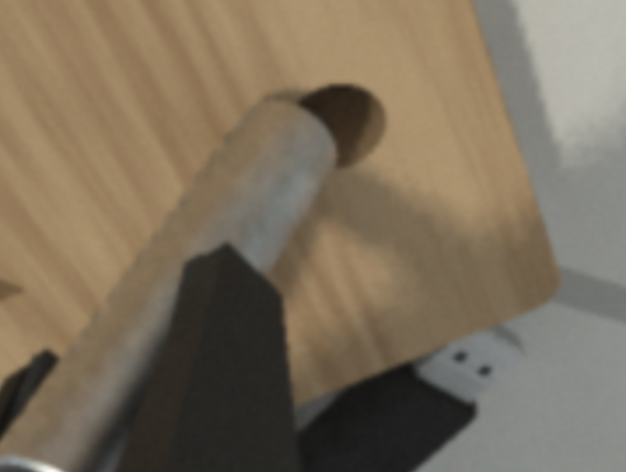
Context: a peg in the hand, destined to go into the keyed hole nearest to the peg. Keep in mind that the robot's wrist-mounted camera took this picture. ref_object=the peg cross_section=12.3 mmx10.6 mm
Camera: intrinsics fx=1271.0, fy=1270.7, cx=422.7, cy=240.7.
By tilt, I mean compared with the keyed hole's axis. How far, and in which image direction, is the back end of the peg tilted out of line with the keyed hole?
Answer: 35° to the left
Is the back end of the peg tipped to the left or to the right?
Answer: left
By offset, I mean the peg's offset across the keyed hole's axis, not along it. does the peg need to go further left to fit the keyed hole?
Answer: no
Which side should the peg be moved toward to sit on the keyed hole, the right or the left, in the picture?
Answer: right
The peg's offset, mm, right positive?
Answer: -4.9 mm
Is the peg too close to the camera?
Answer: Yes.
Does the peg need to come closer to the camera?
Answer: No.
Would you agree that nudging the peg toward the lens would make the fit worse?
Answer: Yes
